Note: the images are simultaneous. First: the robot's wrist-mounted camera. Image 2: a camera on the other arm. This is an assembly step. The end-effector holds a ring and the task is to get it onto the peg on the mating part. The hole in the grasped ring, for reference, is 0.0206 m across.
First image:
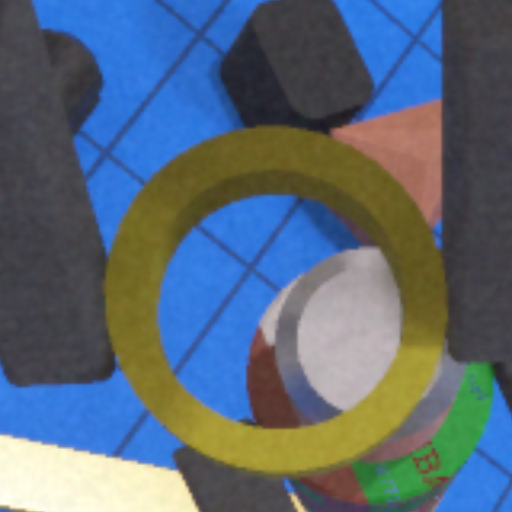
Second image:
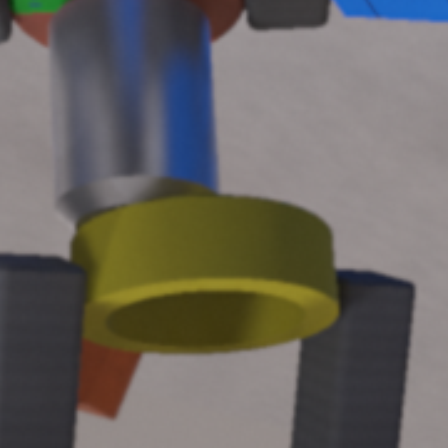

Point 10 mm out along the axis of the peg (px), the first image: [372, 322]
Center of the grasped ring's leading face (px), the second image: [202, 242]
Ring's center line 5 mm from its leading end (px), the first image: [279, 307]
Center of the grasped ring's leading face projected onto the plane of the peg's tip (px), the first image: [281, 318]
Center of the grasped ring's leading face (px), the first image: [281, 317]

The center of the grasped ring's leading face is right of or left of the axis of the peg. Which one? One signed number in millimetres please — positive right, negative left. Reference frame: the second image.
6.4

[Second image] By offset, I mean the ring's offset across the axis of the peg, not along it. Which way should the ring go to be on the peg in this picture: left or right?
left
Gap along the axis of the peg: 0.5 mm

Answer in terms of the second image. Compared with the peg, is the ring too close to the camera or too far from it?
Too far

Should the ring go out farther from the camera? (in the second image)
No
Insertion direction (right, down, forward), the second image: [-0.08, -0.96, 0.26]
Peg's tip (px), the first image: [372, 342]
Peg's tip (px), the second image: [139, 225]
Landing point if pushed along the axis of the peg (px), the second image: [202, 237]
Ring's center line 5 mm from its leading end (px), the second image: [204, 287]
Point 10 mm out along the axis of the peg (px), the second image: [143, 321]
